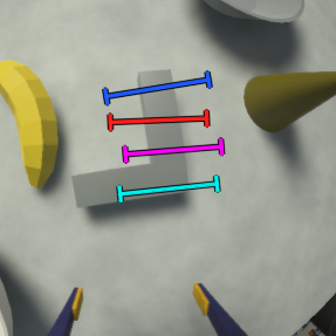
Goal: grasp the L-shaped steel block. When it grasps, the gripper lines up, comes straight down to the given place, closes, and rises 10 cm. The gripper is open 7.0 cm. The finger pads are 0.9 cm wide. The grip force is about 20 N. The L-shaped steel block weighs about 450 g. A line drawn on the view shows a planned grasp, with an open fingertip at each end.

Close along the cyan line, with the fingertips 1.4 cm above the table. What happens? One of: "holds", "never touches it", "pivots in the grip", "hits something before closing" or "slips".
hits something before closing
